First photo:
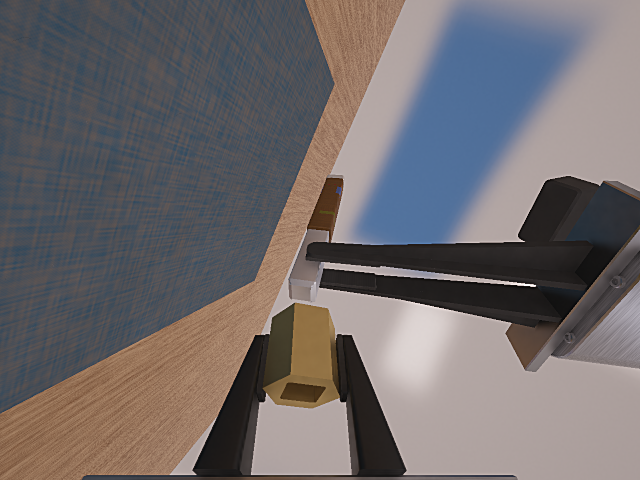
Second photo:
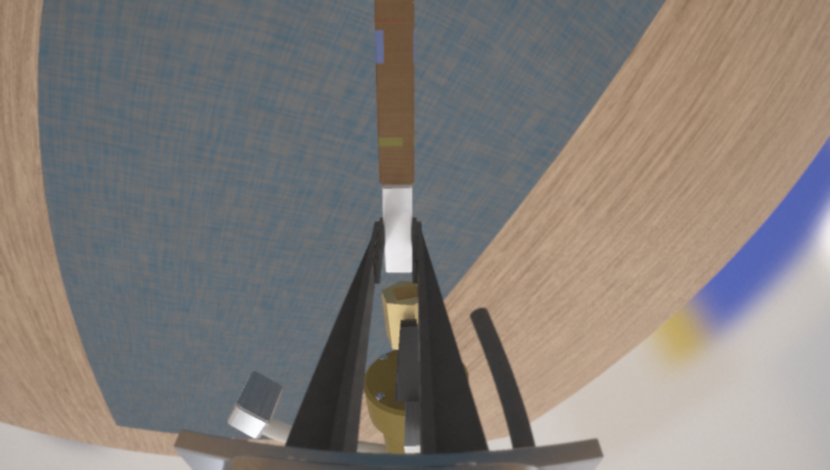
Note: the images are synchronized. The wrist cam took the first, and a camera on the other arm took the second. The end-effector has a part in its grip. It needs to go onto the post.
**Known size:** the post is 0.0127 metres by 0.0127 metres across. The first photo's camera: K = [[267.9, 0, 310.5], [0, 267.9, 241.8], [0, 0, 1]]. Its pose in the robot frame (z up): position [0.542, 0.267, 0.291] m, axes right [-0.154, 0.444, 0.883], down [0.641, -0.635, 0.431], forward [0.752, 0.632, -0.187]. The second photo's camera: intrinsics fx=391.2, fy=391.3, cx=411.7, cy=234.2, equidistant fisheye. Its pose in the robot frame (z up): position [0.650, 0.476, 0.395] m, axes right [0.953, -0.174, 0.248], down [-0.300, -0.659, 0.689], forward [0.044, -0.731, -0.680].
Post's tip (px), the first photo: (301, 293)
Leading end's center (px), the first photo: (304, 322)
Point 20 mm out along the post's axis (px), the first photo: (290, 329)
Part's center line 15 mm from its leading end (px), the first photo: (303, 356)
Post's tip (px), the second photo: (399, 267)
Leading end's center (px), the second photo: (406, 292)
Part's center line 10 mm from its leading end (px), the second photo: (408, 309)
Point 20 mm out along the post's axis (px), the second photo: (399, 298)
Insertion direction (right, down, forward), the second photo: [0.00, -0.85, -0.53]
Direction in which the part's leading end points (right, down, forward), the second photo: [-0.07, -0.93, -0.36]
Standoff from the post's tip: 13 mm
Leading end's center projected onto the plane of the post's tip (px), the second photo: (406, 272)
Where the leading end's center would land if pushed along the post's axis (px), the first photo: (309, 300)

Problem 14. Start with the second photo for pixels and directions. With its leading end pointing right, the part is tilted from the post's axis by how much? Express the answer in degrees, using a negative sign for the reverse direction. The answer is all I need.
-3.9

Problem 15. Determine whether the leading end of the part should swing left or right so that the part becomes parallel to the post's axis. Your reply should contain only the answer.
Right

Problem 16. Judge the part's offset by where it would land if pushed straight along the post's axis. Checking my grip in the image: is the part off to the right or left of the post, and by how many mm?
Right, 3 mm

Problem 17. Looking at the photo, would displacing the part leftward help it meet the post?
Yes

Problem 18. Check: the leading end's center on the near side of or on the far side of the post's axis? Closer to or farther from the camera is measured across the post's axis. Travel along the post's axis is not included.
Near side

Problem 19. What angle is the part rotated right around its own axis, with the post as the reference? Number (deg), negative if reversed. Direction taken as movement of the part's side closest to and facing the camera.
+15.7

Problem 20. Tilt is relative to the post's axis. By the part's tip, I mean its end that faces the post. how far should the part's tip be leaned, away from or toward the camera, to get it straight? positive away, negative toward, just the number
-11.0°

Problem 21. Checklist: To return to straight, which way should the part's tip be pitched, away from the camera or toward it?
The tip should be pitched 11.0° toward the camera.

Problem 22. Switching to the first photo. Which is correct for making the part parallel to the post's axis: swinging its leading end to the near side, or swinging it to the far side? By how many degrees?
2.0 deg to the far side
